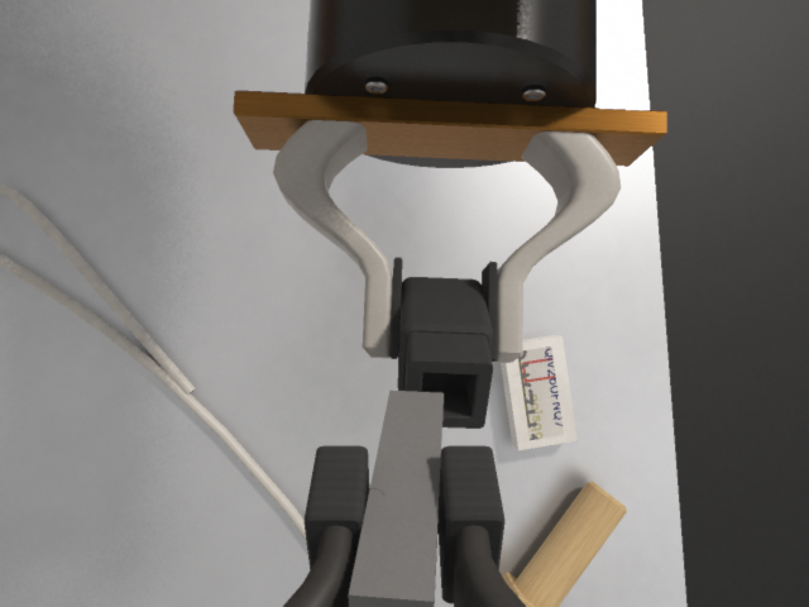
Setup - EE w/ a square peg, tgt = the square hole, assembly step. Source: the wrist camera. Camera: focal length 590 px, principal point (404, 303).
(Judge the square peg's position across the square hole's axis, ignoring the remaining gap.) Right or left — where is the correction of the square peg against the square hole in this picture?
Right
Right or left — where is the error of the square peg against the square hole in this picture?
Left
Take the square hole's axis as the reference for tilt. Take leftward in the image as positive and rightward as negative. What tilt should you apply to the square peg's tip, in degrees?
4°
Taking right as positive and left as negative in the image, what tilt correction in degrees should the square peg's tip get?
-4°
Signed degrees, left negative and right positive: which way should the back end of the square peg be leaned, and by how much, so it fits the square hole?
+4°
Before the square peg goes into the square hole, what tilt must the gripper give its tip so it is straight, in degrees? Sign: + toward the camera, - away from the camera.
+7°
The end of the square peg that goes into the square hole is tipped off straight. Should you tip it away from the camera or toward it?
toward
